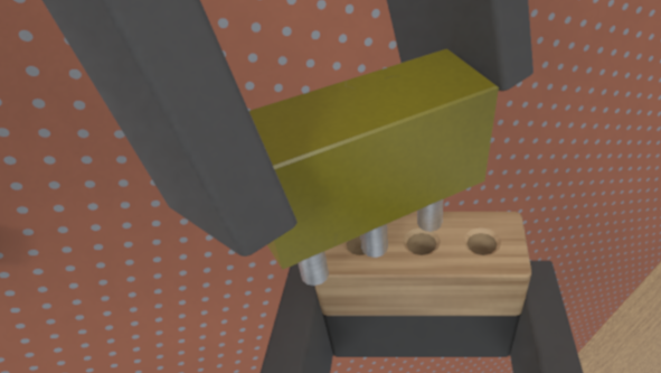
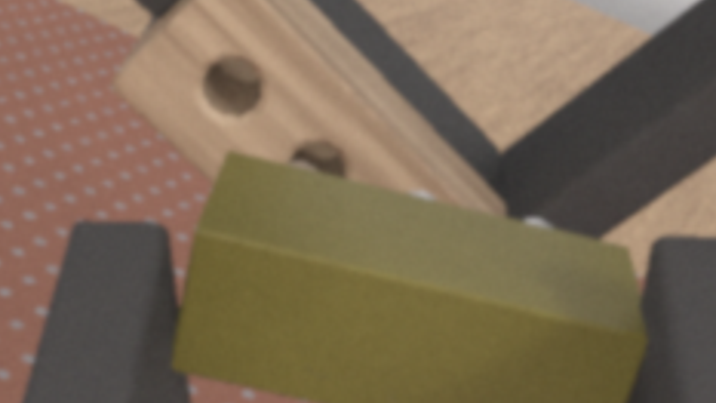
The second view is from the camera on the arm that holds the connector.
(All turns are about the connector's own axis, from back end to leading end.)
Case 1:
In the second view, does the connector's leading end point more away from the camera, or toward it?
Away
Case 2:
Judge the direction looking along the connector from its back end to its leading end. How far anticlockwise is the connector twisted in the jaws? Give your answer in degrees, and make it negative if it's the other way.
-13
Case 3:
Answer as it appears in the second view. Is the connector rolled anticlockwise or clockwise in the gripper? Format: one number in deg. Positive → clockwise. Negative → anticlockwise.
13
